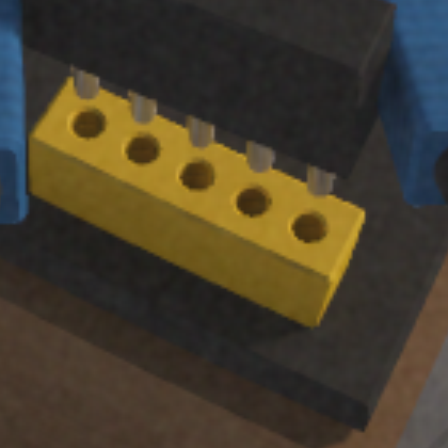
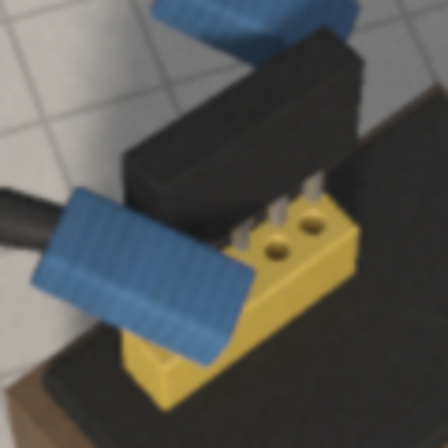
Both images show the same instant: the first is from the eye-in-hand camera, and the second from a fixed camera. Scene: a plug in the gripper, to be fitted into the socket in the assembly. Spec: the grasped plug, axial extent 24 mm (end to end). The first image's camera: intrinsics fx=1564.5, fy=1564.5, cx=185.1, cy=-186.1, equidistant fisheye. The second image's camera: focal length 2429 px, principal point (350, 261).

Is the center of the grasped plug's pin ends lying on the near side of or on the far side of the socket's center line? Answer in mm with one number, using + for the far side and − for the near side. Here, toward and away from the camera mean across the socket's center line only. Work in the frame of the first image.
-0.1
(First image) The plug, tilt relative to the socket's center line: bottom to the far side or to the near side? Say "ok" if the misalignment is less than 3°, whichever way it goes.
ok
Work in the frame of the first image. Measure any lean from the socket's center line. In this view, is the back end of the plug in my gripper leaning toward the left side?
Yes
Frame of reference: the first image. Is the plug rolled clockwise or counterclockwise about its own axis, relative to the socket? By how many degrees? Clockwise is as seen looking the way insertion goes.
counterclockwise, 0.5°
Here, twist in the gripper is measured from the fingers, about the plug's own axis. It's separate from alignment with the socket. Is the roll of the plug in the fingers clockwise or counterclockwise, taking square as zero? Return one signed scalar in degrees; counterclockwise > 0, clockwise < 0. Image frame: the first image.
-30.8
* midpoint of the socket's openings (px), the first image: (196, 174)
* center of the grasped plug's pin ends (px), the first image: (201, 137)
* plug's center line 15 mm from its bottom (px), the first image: (197, 36)
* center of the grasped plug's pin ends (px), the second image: (241, 243)
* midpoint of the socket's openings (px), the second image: (241, 274)
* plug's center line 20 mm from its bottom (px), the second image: (244, 126)
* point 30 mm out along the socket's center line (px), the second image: (243, 123)
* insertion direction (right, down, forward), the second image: [-0.04, 0.50, 0.87]
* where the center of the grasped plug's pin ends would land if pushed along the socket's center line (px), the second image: (240, 273)
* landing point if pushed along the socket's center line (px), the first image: (195, 176)
